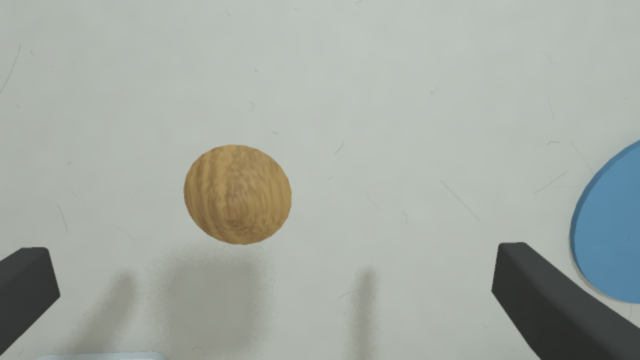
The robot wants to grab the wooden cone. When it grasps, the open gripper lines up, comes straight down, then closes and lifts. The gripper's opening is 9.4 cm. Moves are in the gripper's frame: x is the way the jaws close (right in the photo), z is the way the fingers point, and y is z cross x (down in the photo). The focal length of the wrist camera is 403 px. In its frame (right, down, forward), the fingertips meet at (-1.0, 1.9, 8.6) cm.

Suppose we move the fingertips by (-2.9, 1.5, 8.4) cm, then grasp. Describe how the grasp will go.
It slips out of the fingers as they lift.

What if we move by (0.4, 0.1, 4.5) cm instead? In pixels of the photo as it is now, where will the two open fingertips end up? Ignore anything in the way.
(153, 198) and (447, 195)

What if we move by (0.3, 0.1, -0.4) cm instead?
(61, 288) and (516, 283)

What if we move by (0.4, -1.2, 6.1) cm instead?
(165, 146) and (437, 143)

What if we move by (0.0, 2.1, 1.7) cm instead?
(112, 305) and (457, 301)

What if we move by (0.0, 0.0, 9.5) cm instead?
(189, 152) and (404, 150)

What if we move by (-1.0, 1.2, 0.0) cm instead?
(23, 318) and (444, 314)

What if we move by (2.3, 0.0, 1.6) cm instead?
(186, 236) and (559, 233)

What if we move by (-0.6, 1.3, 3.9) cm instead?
(122, 241) and (420, 238)
